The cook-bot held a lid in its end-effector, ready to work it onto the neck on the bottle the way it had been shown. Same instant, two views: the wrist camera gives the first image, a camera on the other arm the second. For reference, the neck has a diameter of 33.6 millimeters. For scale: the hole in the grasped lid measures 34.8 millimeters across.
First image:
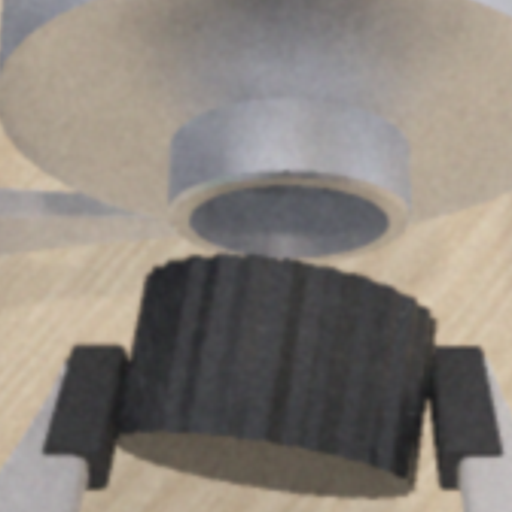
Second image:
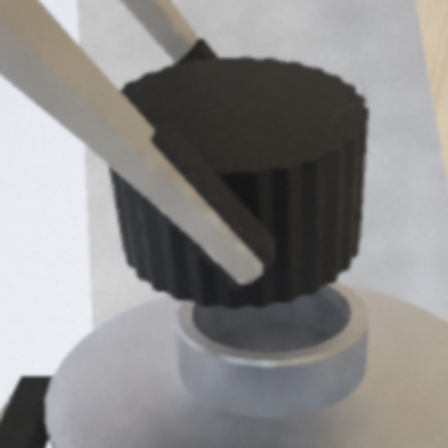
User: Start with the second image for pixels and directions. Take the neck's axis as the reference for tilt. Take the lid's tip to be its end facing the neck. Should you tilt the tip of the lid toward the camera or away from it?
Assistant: toward
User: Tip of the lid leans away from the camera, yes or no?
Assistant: Yes
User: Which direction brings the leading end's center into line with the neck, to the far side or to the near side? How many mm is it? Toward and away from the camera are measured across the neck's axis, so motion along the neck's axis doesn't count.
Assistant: Near side, 0.6 mm
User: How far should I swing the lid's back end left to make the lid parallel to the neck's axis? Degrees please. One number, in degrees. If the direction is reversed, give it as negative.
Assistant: 0
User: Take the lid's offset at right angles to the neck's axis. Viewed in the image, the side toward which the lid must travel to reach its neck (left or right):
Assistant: Right
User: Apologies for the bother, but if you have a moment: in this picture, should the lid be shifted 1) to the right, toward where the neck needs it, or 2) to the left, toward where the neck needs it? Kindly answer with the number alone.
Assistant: 1
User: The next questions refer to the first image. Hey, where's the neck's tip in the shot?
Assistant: (289, 224)
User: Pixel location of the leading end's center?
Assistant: (290, 307)
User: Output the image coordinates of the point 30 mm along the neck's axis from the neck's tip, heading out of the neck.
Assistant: (287, 437)
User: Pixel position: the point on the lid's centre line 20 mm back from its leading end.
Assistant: (266, 455)
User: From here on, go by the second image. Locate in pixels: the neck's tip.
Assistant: (271, 310)
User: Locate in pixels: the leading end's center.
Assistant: (242, 237)
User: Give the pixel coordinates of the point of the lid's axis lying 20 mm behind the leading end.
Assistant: (236, 119)
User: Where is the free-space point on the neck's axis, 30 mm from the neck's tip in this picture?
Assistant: (268, 135)
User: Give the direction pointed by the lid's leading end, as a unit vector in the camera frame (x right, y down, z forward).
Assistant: [0.00, 0.72, 0.69]
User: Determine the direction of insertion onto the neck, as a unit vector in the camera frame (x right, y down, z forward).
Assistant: [0.00, 0.82, 0.58]
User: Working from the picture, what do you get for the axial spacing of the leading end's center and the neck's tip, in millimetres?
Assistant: 13.4 mm
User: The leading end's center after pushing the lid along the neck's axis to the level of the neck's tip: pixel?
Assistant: (245, 309)
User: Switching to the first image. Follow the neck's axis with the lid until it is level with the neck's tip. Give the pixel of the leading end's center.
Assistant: (291, 212)
